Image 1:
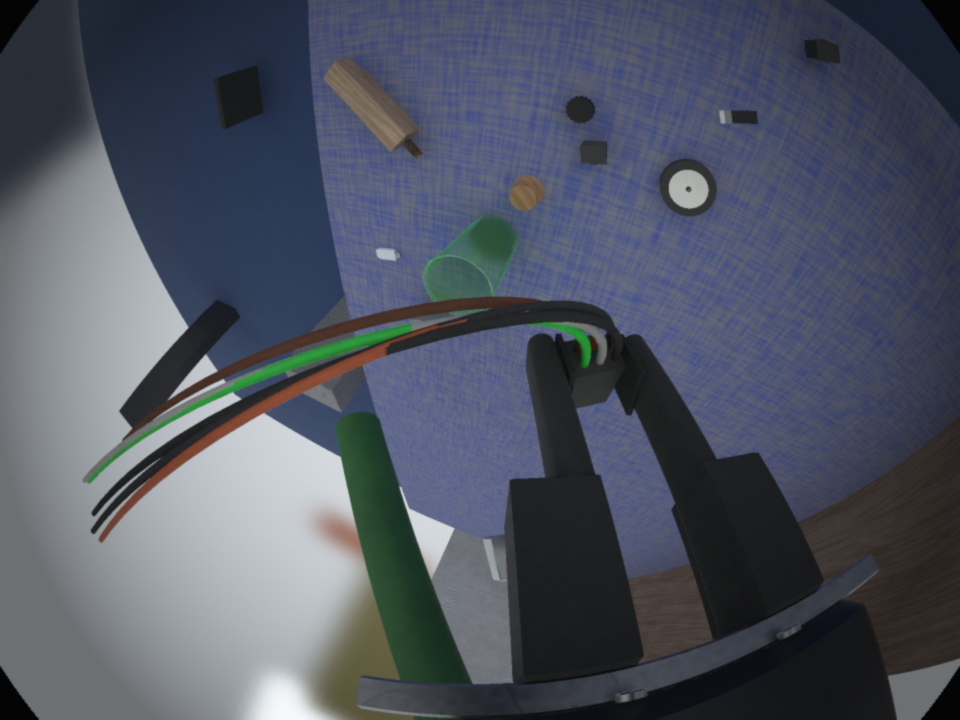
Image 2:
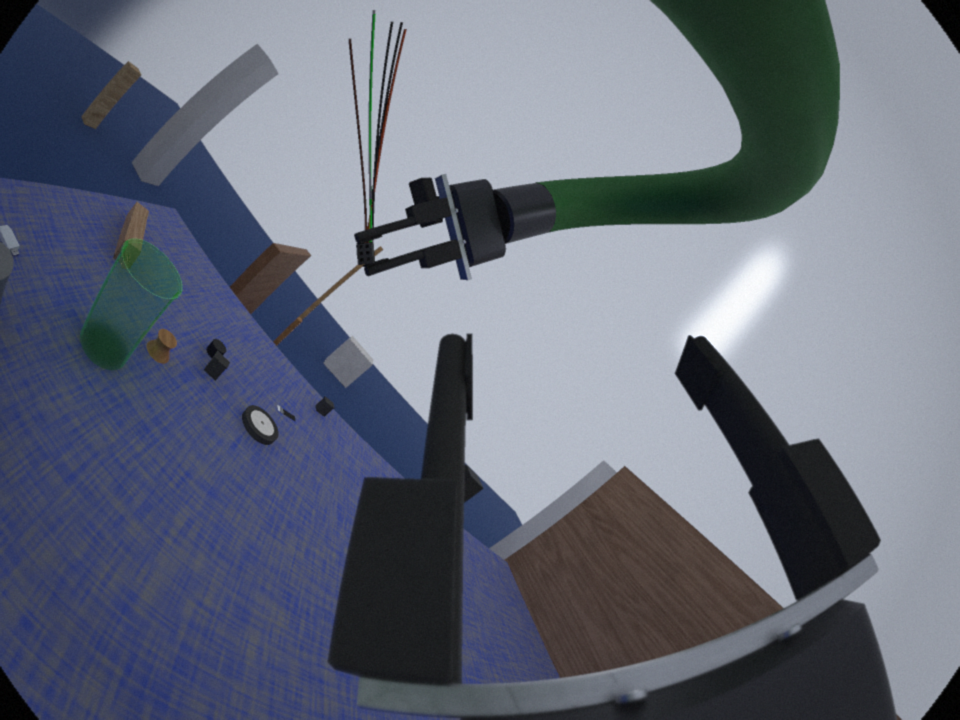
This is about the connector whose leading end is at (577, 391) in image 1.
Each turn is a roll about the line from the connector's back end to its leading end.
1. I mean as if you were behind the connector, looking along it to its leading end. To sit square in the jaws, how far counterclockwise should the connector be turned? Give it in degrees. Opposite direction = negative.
-11

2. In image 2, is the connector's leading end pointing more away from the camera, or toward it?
Toward
